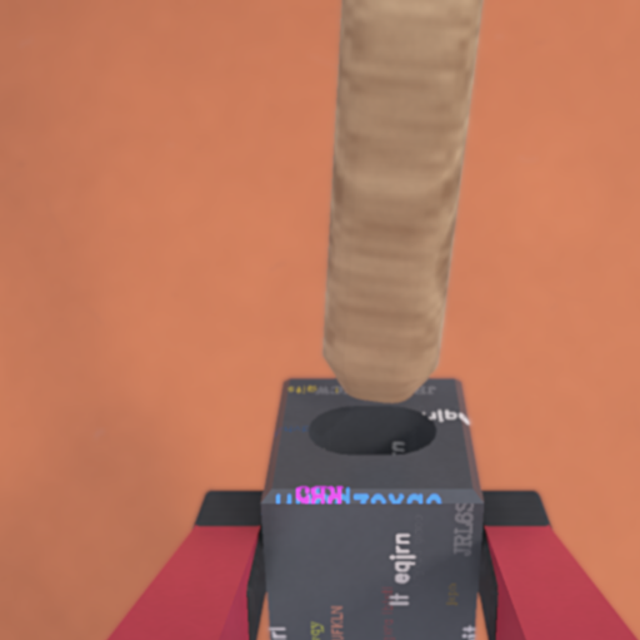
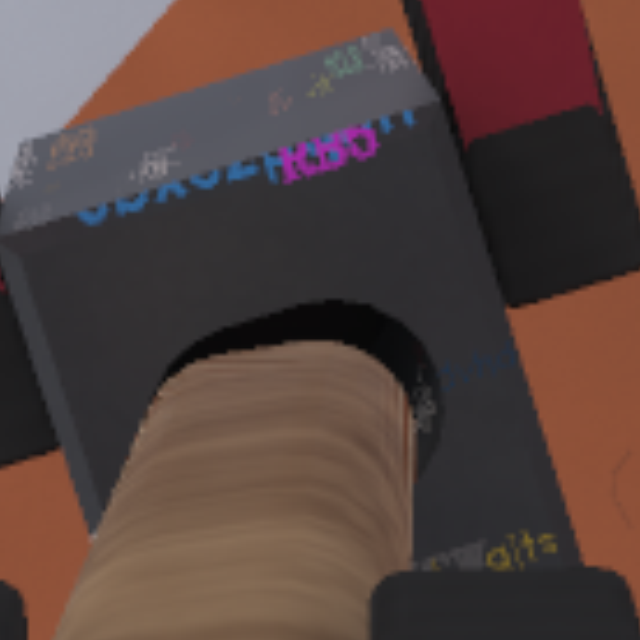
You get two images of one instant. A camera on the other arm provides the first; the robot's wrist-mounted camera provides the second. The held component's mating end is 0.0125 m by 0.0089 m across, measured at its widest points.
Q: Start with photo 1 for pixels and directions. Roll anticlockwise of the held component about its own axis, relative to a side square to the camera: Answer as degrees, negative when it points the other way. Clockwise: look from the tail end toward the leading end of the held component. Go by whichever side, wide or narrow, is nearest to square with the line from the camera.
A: -5
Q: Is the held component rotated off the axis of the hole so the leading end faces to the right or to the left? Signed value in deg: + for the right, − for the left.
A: -4
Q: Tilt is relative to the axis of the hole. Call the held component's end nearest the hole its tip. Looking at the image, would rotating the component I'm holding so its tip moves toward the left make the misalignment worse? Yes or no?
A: Yes
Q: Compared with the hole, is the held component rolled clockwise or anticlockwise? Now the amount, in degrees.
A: 8° clockwise
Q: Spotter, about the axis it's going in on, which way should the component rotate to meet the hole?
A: Counterclockwise
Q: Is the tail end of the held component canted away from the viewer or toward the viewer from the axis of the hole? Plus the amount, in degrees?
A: 2° toward
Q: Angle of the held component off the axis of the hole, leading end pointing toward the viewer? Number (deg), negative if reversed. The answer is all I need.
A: -2
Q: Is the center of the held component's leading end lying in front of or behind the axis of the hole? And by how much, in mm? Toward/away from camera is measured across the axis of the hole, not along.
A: 1 mm in front
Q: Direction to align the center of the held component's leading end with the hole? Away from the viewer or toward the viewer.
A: away
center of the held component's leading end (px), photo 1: (377, 388)
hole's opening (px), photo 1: (372, 429)
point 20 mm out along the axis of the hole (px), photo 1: (372, 261)
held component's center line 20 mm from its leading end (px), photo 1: (393, 212)
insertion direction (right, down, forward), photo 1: [0.00, 0.89, 0.46]
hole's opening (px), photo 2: (295, 420)
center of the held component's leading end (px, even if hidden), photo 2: (281, 424)
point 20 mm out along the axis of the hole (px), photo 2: (314, 518)
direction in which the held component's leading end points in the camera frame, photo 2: [0.06, -0.13, 0.99]
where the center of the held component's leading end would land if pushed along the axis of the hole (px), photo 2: (277, 399)
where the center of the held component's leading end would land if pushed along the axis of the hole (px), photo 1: (377, 435)
